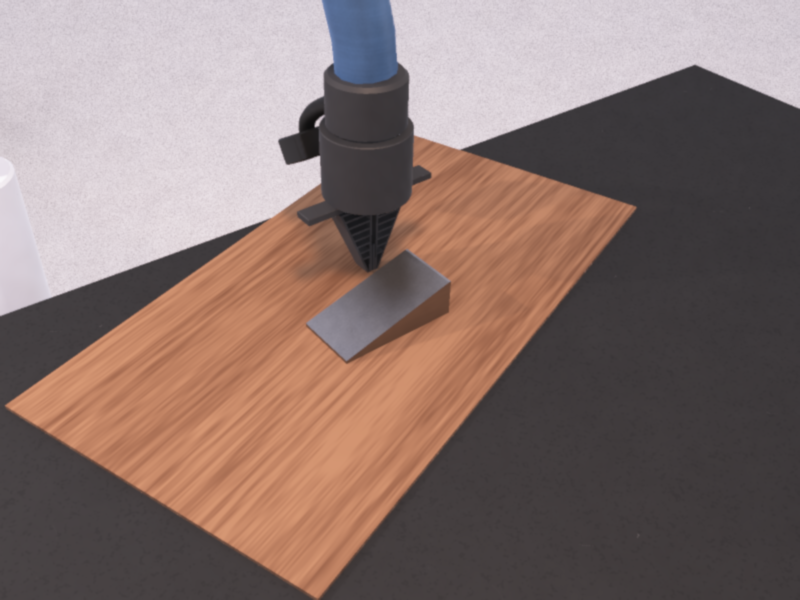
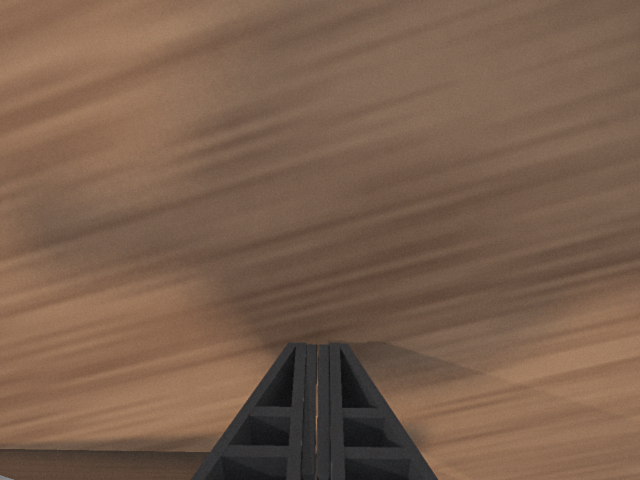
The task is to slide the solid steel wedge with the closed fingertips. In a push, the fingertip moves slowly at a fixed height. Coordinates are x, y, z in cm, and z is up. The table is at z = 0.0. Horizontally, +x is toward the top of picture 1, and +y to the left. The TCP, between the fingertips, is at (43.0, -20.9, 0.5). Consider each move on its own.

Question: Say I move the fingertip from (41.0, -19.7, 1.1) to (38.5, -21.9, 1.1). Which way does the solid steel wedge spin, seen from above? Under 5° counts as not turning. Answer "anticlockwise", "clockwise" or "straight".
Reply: straight

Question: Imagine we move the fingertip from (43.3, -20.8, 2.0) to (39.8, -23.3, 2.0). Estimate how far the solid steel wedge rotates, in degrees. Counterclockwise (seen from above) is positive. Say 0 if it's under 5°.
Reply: -9

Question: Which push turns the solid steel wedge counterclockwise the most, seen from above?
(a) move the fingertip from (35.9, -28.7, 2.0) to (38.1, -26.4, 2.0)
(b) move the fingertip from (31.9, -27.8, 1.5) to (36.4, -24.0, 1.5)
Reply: (a)

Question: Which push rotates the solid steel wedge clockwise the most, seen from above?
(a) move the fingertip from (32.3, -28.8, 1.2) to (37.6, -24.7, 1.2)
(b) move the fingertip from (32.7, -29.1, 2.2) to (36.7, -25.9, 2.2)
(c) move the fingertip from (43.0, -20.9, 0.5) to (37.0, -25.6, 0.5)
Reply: (c)

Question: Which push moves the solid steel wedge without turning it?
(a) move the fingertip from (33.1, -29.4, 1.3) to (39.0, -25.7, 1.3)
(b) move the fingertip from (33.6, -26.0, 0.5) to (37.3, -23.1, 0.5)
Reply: (b)

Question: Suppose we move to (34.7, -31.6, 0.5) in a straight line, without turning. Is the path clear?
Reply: No

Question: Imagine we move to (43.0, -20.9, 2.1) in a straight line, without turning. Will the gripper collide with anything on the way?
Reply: No

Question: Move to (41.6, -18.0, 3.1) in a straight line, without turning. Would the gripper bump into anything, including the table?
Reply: No
